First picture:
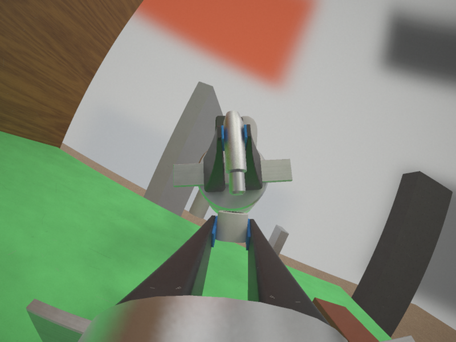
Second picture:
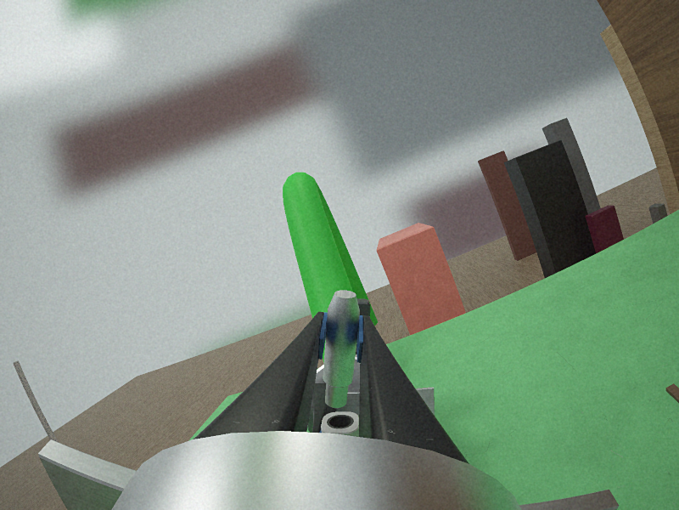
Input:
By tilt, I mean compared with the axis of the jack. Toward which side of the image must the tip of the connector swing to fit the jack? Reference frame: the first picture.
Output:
Left

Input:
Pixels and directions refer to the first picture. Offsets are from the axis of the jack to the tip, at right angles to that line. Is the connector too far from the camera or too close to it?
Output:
Too far from the camera, by 1.3 mm.

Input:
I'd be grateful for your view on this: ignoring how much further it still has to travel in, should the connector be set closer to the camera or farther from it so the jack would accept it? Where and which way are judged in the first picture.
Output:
closer

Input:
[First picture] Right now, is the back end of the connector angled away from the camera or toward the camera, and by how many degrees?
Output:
Away from the camera, 8 degrees

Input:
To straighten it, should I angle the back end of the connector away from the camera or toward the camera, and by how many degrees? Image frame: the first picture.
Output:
Toward the camera, 8 degrees

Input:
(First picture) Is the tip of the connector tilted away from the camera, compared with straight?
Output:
No

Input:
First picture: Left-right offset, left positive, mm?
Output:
-1.4 mm
